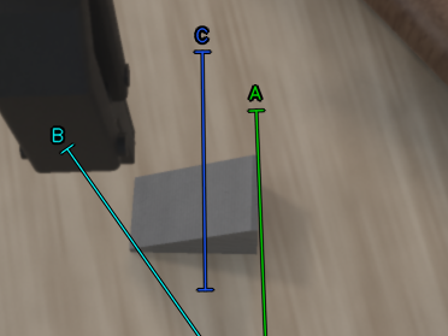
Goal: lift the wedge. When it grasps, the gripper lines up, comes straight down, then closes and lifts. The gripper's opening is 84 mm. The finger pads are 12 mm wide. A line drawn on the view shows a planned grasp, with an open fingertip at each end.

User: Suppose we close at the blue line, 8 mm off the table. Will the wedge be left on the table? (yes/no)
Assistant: no
